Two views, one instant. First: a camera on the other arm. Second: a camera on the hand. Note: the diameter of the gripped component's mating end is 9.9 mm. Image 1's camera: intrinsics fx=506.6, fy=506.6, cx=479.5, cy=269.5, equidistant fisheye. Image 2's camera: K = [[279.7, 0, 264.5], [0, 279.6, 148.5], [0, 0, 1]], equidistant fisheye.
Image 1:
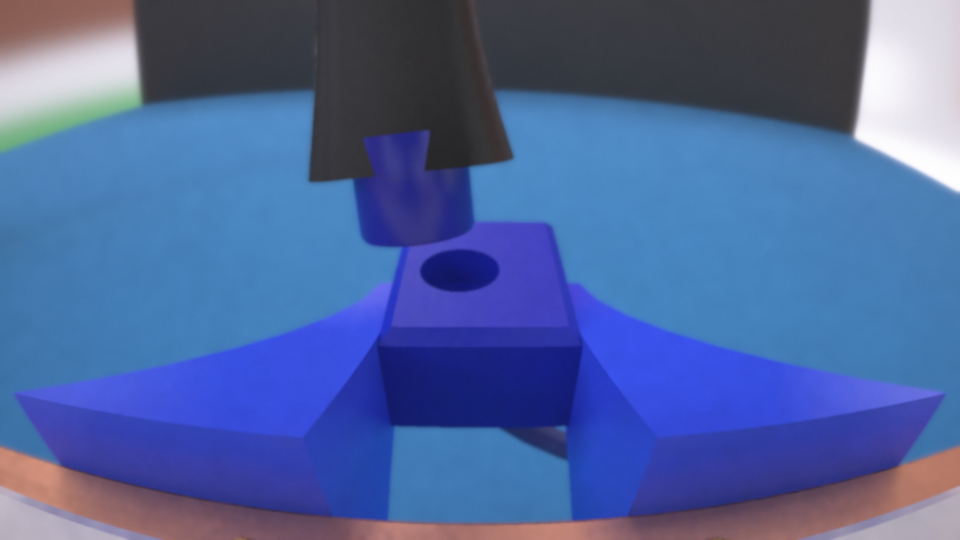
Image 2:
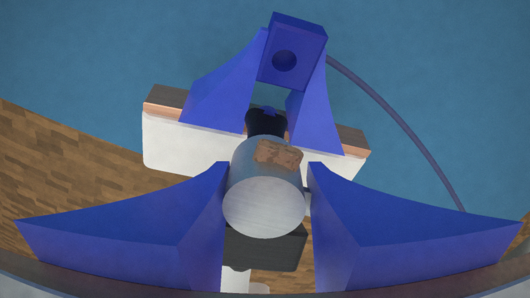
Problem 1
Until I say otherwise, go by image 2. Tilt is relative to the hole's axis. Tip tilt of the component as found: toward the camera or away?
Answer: As found, the tip is tilted 15° away from the camera.
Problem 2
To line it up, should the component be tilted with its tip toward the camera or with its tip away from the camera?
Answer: Tilt it 15° with its tip toward the camera.
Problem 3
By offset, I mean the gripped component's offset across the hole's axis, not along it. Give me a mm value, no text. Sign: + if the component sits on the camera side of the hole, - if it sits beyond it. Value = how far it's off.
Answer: -16.9
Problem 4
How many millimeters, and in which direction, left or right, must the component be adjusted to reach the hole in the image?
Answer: 9.1 mm, right
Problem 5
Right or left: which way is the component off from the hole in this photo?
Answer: It's off to the left.
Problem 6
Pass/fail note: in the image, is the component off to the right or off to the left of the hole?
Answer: Off to the left
